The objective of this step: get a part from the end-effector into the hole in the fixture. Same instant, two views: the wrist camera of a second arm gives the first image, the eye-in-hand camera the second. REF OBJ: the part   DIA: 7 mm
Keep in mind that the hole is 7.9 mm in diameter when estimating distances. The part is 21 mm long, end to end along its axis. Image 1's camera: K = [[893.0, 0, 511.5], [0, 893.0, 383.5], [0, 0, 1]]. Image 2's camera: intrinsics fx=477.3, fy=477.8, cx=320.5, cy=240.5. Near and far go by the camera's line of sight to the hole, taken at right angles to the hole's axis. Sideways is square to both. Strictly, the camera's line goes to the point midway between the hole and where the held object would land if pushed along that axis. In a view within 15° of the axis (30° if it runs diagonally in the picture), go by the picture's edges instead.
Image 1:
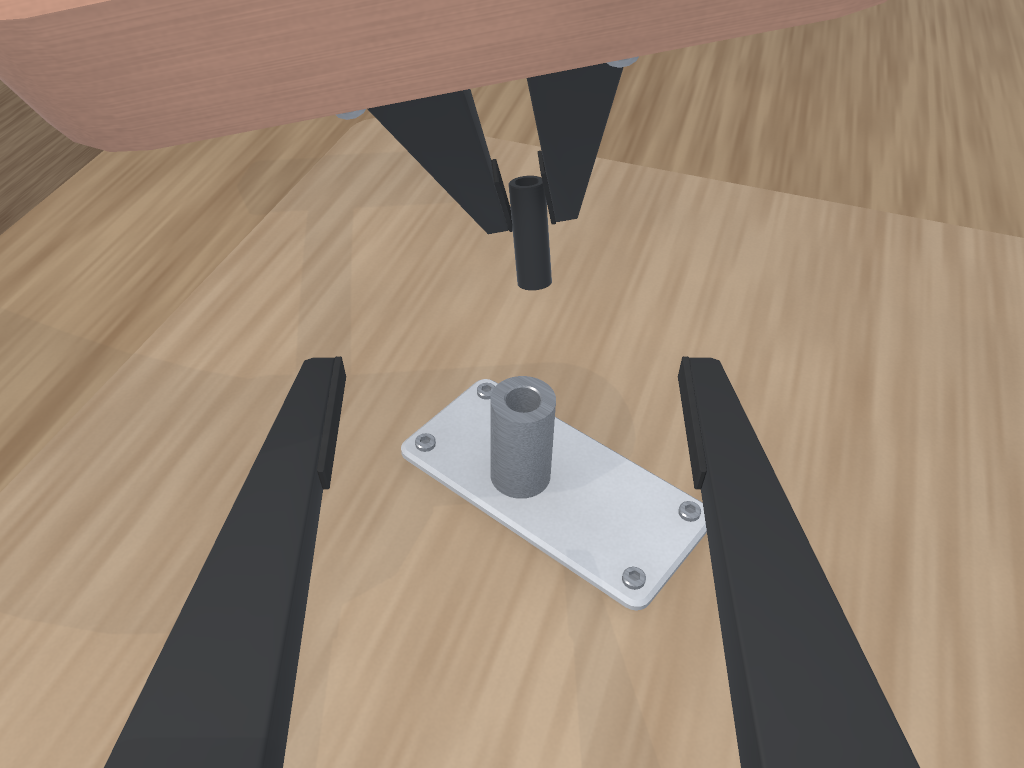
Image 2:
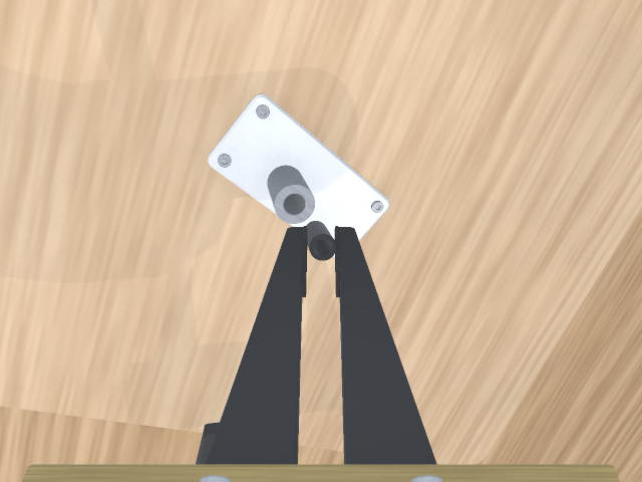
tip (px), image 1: (534, 282)
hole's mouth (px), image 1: (523, 398)
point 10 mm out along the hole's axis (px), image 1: (524, 366)
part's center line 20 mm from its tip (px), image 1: (527, 187)
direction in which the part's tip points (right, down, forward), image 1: [0.08, 0.84, 0.54]
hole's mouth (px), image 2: (294, 204)
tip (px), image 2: (315, 232)
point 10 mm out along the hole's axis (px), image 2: (299, 214)
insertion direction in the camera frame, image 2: [-0.20, -0.40, 0.90]
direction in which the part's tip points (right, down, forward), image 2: [-0.10, -0.20, 0.97]
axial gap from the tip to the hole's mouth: 31.3 mm
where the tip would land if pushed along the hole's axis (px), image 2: (299, 198)
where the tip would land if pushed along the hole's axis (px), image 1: (529, 392)

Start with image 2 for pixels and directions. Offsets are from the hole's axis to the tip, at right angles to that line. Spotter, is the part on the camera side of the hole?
Yes

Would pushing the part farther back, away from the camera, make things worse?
No

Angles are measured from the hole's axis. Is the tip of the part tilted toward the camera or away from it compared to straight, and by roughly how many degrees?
Away from the camera, 13°

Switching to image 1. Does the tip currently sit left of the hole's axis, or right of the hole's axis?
right

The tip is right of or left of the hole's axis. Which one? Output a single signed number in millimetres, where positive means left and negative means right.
-1.4
